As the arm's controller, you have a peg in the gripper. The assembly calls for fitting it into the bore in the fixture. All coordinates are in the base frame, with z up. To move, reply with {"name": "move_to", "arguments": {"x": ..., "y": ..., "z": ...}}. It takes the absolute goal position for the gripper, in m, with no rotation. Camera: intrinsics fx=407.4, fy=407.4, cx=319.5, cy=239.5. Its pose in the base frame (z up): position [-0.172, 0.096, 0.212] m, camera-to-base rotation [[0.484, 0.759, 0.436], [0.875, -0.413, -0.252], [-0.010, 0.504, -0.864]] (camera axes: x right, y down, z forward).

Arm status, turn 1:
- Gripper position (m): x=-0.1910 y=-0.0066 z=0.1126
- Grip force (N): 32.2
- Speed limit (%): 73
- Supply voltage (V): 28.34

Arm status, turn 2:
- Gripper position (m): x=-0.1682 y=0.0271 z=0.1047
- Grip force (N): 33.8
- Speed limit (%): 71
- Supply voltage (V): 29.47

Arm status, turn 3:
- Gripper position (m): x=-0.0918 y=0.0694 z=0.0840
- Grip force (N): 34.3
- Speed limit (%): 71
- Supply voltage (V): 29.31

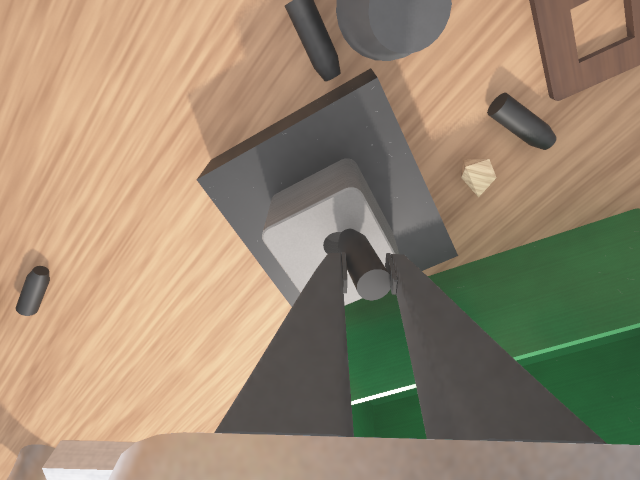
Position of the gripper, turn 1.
x=-0.1910 y=-0.0066 z=0.1126
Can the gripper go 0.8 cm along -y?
{"name": "move_to", "arguments": {"x": -0.0918, "y": 0.0614, "z": 0.0840}}
